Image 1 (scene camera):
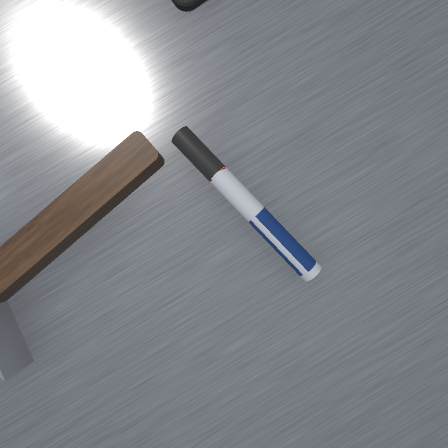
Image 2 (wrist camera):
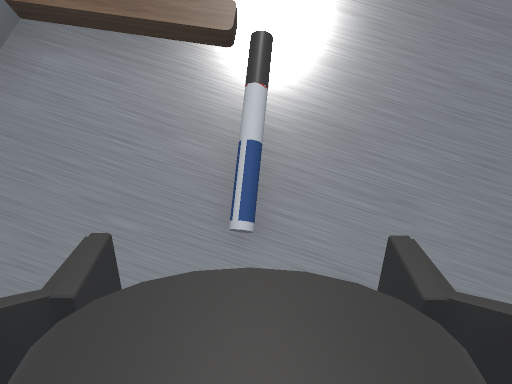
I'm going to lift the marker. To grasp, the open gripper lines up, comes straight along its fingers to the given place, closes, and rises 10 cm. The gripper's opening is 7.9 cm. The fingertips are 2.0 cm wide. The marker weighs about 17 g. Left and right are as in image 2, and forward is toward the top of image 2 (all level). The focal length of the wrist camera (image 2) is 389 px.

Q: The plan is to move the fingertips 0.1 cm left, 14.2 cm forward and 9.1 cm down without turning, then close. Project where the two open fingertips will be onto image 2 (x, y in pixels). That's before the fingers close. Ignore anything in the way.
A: [184, 30] and [315, 32]

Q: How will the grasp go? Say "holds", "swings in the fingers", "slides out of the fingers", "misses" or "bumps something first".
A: misses

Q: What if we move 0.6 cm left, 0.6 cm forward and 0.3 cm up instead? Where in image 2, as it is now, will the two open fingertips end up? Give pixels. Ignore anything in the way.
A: [95, 242] and [364, 244]

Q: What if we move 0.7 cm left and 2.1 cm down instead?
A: [117, 266] and [342, 267]
